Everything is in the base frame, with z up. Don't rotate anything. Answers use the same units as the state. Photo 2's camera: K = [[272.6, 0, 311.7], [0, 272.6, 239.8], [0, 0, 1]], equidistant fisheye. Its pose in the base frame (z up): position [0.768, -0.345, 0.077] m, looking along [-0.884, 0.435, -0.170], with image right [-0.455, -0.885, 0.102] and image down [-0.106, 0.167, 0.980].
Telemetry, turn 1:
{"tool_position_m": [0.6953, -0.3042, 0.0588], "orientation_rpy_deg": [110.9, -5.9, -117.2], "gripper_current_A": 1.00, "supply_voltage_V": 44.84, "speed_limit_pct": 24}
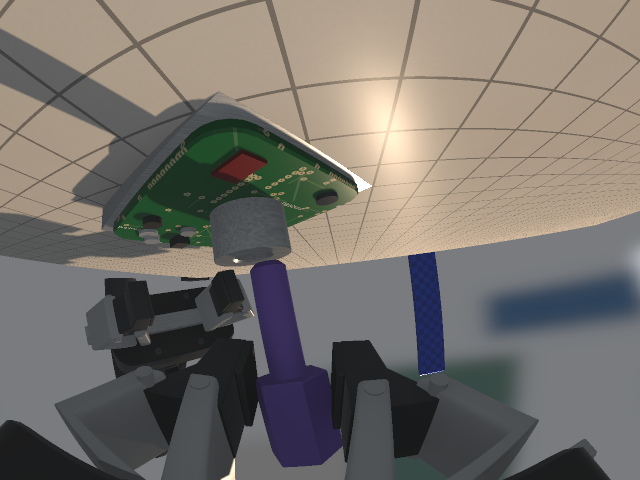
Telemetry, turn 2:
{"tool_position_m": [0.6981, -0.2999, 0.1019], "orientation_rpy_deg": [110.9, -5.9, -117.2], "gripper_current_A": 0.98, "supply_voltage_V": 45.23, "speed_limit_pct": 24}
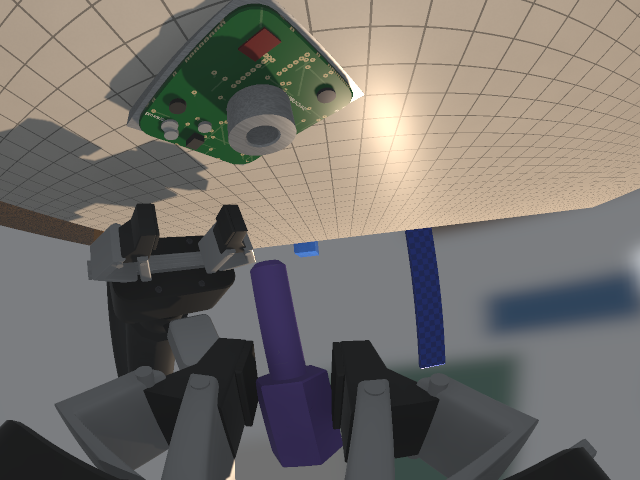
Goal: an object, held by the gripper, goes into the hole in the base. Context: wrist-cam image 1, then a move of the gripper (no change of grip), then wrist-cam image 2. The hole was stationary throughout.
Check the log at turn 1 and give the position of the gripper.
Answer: [0.6953, -0.3042, 0.0588]
